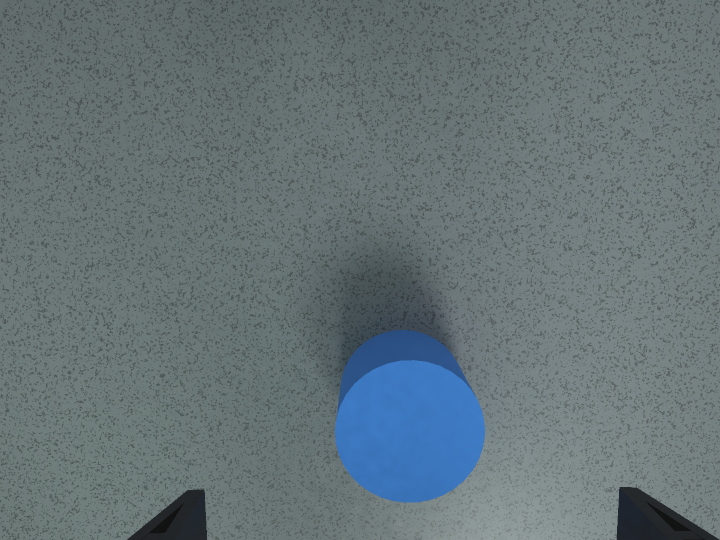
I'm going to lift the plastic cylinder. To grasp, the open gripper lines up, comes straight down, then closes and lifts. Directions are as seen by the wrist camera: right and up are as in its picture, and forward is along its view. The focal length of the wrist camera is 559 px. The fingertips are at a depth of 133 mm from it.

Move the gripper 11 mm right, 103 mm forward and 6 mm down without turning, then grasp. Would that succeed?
Yes.
